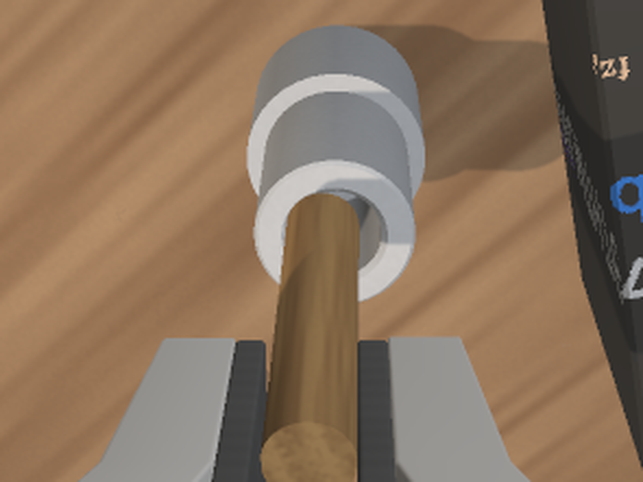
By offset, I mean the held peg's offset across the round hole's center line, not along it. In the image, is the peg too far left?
Yes
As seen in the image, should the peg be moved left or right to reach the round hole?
Right
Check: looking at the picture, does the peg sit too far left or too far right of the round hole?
Too far left
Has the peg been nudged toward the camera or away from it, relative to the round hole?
Toward it
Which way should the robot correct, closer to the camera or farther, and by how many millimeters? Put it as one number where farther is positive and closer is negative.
+2.9 mm
